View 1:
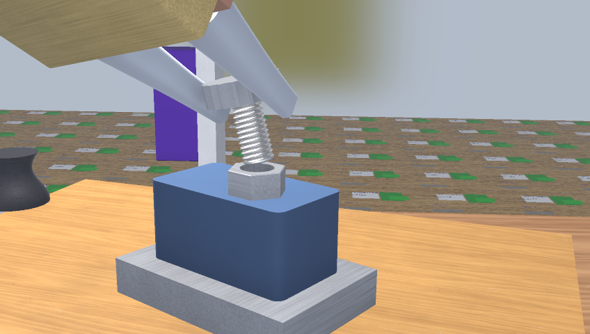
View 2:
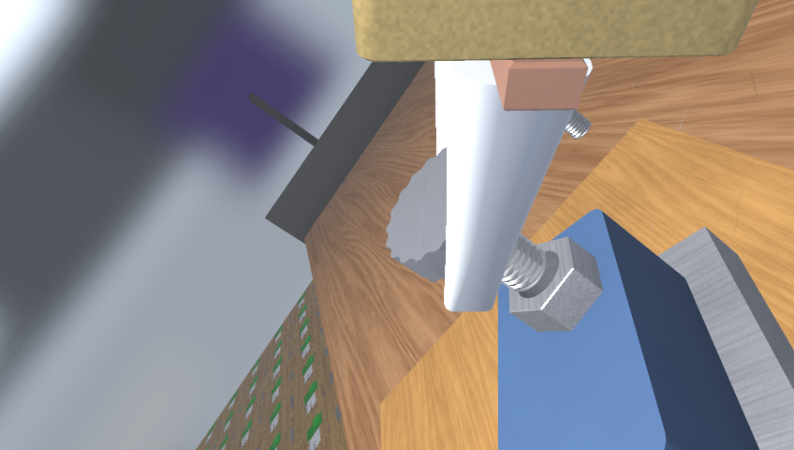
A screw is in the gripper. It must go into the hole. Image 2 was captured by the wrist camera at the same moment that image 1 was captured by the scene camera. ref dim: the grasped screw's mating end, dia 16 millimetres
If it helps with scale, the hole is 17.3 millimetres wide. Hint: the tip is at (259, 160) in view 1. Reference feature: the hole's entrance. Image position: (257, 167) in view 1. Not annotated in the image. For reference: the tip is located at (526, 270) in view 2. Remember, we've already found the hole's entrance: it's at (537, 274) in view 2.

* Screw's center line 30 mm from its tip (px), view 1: (245, 101)
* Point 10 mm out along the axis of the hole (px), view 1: (257, 147)
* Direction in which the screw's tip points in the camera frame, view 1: [0.20, 0.95, 0.23]
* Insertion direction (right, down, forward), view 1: [-0.01, 0.97, 0.25]
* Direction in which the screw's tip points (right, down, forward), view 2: [0.74, 0.49, 0.46]
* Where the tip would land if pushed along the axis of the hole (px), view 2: (534, 275)
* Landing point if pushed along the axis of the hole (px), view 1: (259, 167)
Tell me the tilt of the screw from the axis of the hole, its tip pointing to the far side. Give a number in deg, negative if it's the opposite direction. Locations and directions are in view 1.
-2
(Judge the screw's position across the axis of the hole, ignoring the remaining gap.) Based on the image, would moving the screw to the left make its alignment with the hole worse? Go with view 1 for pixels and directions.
No
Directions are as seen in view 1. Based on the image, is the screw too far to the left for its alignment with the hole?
No
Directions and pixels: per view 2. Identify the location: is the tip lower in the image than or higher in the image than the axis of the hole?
Lower
